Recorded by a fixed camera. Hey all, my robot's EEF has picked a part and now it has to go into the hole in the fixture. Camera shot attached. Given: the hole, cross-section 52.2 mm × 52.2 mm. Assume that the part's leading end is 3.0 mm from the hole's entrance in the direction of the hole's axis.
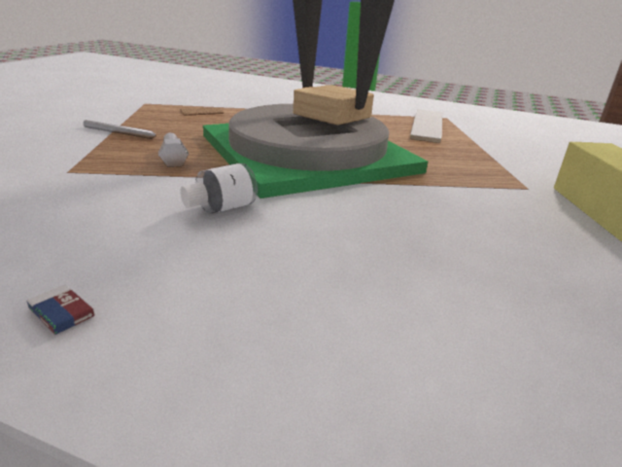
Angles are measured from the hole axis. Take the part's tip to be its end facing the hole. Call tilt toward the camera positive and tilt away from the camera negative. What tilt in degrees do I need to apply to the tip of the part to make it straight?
-2°

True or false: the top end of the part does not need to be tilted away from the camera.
True

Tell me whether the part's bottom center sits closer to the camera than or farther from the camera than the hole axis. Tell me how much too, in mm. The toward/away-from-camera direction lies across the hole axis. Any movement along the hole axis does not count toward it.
Can't tell exactly from this view: probably between 15 mm farther and 28 mm farther. A closer look or another angle would help.

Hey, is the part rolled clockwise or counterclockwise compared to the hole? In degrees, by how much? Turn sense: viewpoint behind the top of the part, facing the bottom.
22 degrees counterclockwise

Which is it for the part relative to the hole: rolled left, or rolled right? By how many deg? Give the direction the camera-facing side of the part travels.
22 degrees right
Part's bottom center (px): [332, 115]
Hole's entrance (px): [314, 125]
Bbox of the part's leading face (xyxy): [292, 107, 371, 125]
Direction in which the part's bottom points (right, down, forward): [-0.06, 0.89, 0.45]
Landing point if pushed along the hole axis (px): [332, 118]
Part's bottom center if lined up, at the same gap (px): [314, 121]
